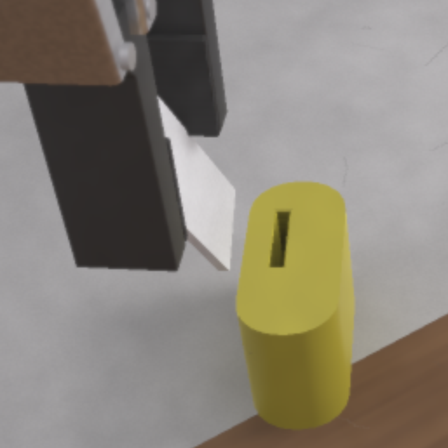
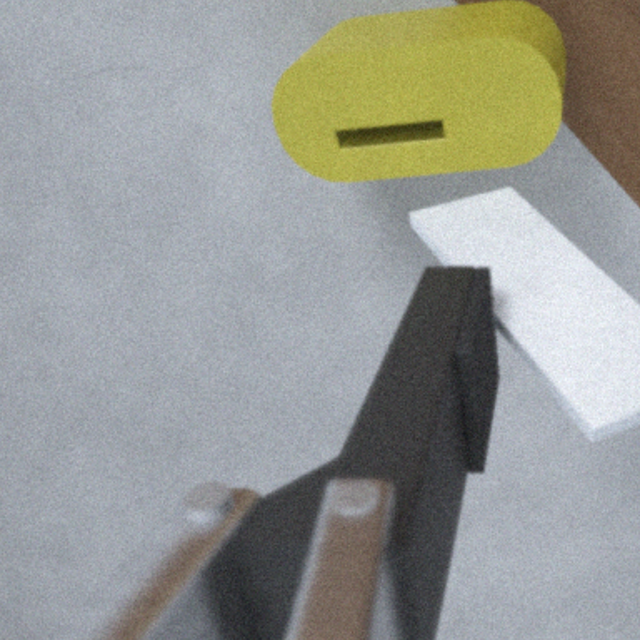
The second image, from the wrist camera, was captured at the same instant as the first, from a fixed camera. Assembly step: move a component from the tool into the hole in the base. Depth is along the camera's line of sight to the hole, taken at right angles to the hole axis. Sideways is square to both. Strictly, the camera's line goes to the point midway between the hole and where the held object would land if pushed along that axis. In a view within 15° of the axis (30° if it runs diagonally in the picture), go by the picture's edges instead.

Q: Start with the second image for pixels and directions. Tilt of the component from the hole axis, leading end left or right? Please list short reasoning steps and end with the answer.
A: Leading end at (460, 205)
50 mm back along its center line: (587, 337)
If it were straight, that would be at (419, 338)
The difference has a component of 155.6 px right
At about 6.5 px/mm, that's 155.6 / 6.5 = 23.9 mm
Its tail end leans asin(23.9 / 50) = 29° that way, so its leading end points left
Final answer: left
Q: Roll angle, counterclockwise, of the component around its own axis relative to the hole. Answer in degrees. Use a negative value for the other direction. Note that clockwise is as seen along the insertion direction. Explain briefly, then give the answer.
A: Across its leading end, its midline runs from (409, 218) to (510, 192)
Matched to the hole, that would run from (410, 222) to (509, 188)
So it's rolled about 4° clockwise
Final answer: -4
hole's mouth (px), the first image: (279, 237)
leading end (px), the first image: (227, 230)
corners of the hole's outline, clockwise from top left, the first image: (276, 210), (289, 210), (283, 266), (268, 266)
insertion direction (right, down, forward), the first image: [0.06, 0.72, 0.69]
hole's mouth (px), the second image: (390, 135)
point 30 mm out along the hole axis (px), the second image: (358, 190)
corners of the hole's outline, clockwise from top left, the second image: (335, 131), (441, 121), (445, 138), (339, 149)
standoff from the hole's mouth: 16.2 mm
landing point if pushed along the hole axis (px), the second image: (470, 174)
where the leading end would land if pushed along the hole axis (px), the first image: (236, 277)
